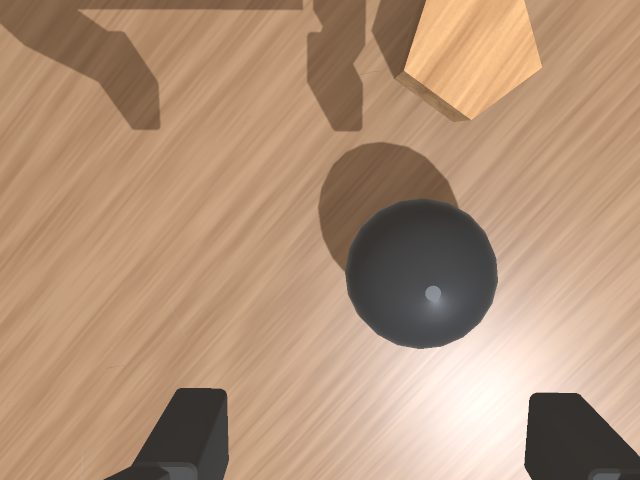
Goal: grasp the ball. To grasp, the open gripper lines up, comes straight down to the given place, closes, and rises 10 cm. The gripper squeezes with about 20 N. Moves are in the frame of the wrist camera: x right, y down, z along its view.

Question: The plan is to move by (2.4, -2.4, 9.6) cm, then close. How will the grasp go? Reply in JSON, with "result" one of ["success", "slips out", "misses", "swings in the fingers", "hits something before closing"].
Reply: {"result": "success"}

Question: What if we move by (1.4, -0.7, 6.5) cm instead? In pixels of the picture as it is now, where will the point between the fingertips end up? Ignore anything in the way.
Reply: (399, 337)

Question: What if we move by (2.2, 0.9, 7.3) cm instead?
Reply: (420, 383)

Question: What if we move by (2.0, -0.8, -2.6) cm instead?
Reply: (520, 433)

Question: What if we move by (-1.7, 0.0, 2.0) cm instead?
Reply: (298, 401)
